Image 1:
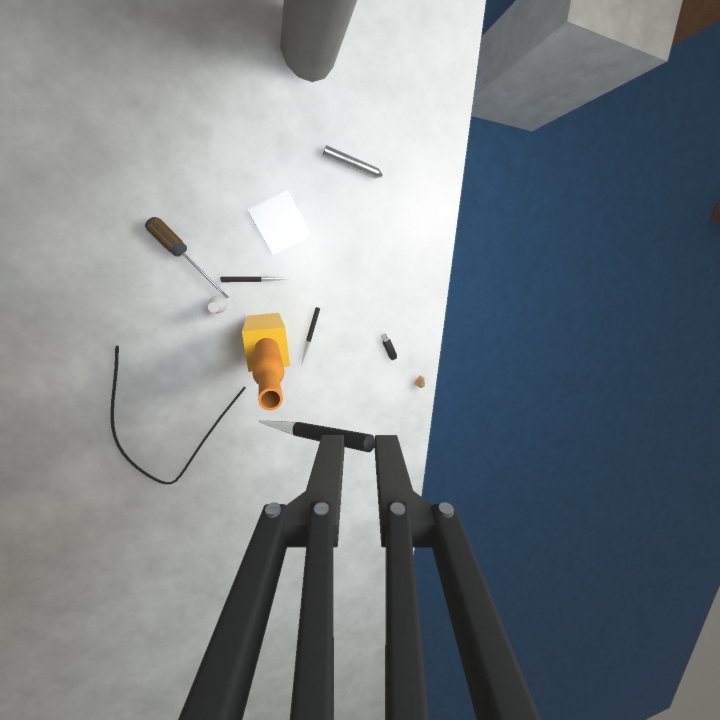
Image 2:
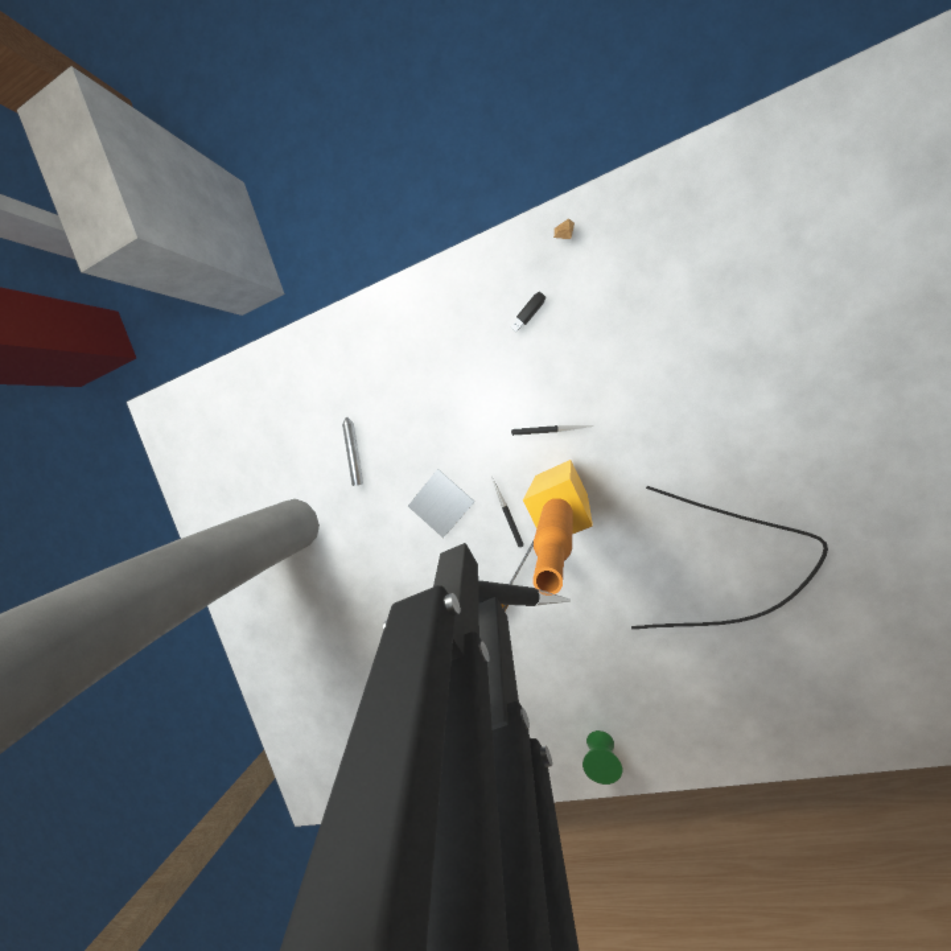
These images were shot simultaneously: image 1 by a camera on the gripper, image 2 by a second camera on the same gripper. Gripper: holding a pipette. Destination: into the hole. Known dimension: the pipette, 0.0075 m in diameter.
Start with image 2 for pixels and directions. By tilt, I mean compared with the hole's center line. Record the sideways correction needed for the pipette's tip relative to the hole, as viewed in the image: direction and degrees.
Left, 24°
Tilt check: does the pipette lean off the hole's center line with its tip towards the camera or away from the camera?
Away
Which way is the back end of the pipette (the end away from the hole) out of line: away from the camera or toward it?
Toward it
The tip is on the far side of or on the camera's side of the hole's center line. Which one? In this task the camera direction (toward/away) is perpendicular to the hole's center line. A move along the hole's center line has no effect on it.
Far side
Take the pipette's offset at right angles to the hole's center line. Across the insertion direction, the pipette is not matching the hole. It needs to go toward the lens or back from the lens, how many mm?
Toward the lens, 3.0 mm.
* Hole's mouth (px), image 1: [270, 399]
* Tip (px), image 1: [259, 421]
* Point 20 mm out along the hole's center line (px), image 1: [271, 412]
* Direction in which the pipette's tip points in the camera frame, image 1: [-0.74, 0.04, 0.68]
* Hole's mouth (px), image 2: [547, 581]
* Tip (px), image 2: [569, 600]
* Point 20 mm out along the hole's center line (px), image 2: [545, 598]
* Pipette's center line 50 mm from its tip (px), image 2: [519, 595]
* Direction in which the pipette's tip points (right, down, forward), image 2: [0.57, 0.28, 0.77]
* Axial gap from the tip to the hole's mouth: 11.7 mm
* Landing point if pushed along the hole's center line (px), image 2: [569, 590]
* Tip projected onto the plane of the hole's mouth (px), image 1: [259, 413]
